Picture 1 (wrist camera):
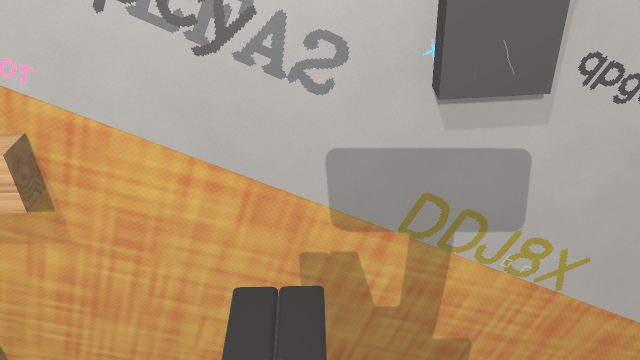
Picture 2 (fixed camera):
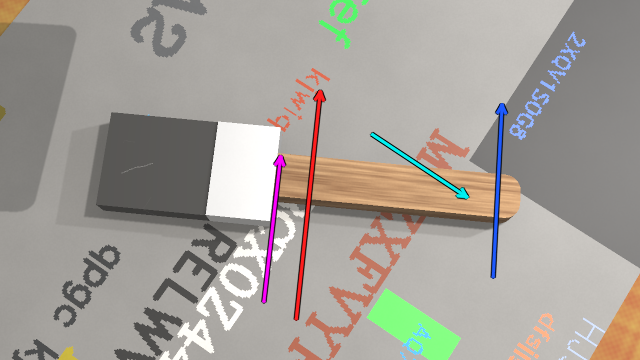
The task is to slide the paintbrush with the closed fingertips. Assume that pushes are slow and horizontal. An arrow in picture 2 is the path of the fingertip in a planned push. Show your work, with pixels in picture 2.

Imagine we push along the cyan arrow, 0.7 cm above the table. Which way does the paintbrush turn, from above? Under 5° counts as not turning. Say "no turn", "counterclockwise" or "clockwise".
Center of mass: (276, 177)
Path: (372, 134) to (466, 196)
Looking along the push, its line passes 3.8 cm left of the center of mass.
Pushing on the left turns it clockwise.
Answer: clockwise
